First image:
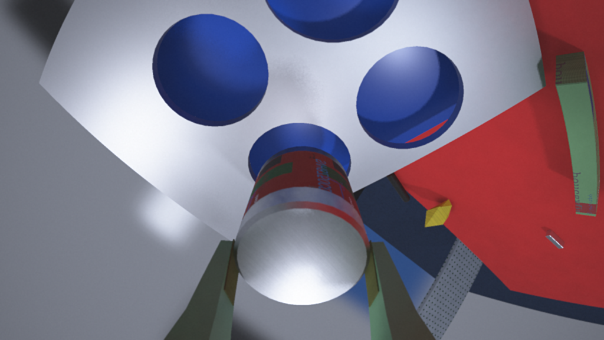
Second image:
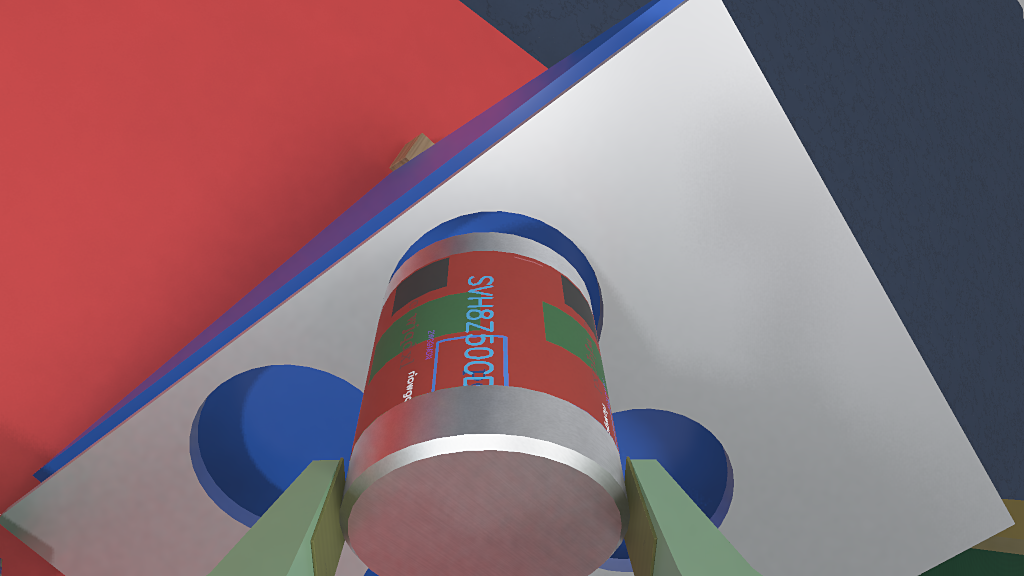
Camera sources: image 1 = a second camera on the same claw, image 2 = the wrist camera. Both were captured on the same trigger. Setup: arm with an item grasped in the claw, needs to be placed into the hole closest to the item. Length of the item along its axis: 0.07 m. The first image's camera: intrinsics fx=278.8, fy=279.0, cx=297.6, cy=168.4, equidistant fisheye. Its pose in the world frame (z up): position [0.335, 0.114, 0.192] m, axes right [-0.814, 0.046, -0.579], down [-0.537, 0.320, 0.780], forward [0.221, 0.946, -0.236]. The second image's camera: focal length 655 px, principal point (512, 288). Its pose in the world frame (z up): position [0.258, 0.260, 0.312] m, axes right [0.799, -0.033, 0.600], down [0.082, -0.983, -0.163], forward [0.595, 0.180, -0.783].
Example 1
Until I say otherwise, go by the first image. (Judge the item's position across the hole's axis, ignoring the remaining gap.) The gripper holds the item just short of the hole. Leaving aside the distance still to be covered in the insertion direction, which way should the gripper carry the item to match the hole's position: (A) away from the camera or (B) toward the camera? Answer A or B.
B
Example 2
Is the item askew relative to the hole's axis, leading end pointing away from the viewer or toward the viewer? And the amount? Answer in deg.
18° away
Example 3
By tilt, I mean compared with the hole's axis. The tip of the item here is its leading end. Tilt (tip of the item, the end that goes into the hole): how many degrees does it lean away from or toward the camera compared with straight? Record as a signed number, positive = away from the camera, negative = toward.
18°
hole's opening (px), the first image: (299, 167)
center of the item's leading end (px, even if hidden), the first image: (302, 189)
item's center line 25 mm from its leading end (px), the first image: (302, 209)
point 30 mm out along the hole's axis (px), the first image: (298, 200)
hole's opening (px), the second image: (494, 318)
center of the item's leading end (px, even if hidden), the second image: (487, 315)
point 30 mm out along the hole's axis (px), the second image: (495, 361)
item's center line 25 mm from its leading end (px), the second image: (486, 377)
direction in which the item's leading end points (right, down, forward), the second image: [-0.02, -0.62, 0.79]
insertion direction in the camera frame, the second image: [-0.03, -0.34, 0.94]
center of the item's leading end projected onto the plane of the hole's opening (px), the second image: (487, 297)
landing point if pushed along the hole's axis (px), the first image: (302, 174)
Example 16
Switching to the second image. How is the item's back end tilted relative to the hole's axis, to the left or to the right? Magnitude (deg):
0°
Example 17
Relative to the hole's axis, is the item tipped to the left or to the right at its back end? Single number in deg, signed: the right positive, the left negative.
0
